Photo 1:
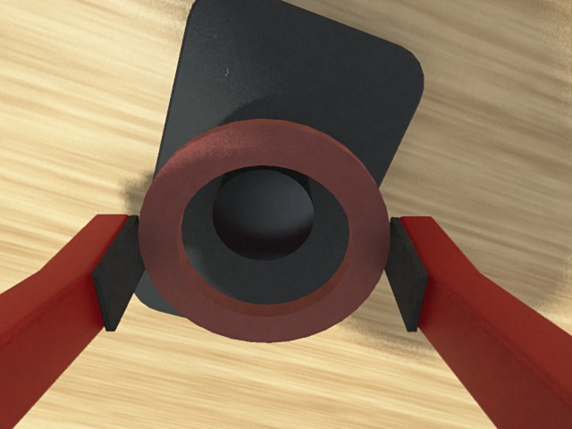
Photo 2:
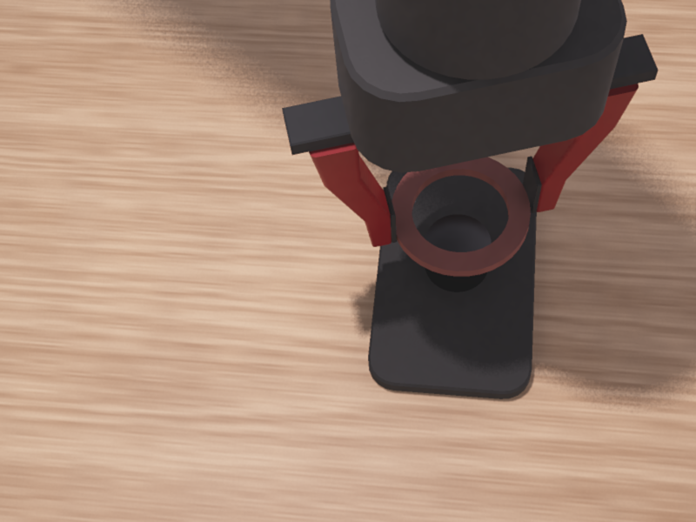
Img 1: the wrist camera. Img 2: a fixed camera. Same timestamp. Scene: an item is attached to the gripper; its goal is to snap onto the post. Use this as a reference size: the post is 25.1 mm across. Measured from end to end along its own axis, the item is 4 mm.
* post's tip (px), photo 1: (263, 217)
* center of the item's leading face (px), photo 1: (265, 237)
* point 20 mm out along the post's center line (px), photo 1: (259, 262)
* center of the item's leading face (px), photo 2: (459, 215)
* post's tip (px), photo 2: (457, 242)
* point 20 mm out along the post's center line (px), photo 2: (459, 215)
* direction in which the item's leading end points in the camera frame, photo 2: [0.06, 0.48, 0.88]
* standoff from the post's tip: 0.015 m
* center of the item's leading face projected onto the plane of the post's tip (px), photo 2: (458, 235)
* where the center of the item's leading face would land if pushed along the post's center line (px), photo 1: (267, 207)

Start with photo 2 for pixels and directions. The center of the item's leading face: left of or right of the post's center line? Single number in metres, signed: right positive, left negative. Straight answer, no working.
0.000

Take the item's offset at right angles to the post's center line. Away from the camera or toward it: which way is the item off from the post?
away

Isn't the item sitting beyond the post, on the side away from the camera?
Yes
